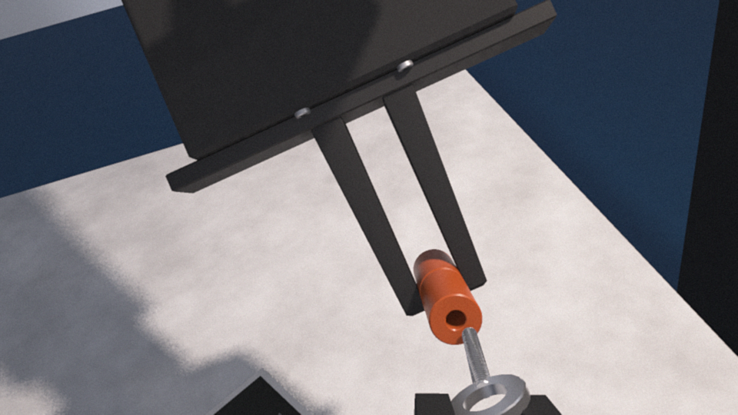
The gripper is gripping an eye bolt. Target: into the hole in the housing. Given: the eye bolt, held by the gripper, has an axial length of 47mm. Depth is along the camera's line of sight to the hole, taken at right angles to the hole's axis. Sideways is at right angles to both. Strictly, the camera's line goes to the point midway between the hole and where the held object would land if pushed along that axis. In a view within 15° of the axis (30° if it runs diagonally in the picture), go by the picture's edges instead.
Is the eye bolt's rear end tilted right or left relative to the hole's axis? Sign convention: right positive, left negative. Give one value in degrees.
-4

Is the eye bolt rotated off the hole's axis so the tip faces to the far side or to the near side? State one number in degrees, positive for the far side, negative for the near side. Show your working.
Tip at [469, 334]
30 mm back along its center line: [482, 384]
If it were straight, that would be at [494, 388]
The difference has a component of 8.2 px to the near side
At about 4.51 px/mm, that's 8.2 / 4.51 = 1.8 mm
Its rear end leans asin(1.8 / 30) = 3° that way, so its tip points to the far side
Answer: 3

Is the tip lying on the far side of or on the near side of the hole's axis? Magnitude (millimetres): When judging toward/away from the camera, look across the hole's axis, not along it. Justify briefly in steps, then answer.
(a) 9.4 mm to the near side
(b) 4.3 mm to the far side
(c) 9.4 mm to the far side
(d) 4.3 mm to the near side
Tip at [469, 334], hole at [455, 320]
Gap along the axis ≈ 1.5 mm
Pushed straight in, it lands at [468, 332]
Its miss has a component of 15.9 px to the far side
Scale that way ≈ 3.68 px/mm
Offset = 15.9 / 3.68 = 4.3 mm
Answer: b
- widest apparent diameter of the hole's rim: 20 px
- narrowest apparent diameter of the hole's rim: 19 px
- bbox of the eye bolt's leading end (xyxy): [461, 326, 476, 341]
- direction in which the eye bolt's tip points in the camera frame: [0.07, -0.14, 0.99]
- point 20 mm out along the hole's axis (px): [469, 351]
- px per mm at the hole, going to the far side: 3.7
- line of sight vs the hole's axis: 22 degrees
